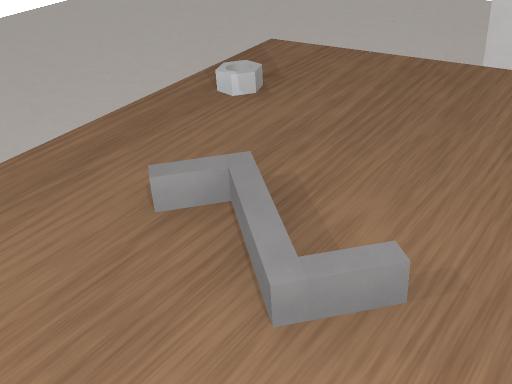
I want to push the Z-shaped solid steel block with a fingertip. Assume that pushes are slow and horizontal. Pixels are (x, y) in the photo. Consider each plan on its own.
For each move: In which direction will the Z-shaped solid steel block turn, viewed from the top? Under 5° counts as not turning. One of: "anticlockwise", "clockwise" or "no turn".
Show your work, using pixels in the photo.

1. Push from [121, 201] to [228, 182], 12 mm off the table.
Center of mass: [259, 224]
Looking along the push, its line passes 55 mm left of the center of mass.
Pushing on the left turns it clockwise.
Answer: clockwise

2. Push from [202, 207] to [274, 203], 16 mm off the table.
Center of mass: [259, 224]
Looking along the push, its line passes 16 mm left of the center of mass.
Pushing on the left turns it clockwise.
Answer: clockwise

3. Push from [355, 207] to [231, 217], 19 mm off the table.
Center of mass: [259, 224]
The line of the push goes through the center of mass.
That leaves almost no lever to turn it.
Answer: no turn

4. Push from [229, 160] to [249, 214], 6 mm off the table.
Center of mass: [259, 224]
Looking along the push, its line passes 2 mm right of the center of mass.
That leaves almost no lever to turn it.
Answer: no turn

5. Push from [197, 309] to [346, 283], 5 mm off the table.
Center of mass: [259, 224]
Looking along the push, its line passes 52 mm right of the center of mass.
Pushing on the right turns it counterclockwise.
Answer: anticlockwise
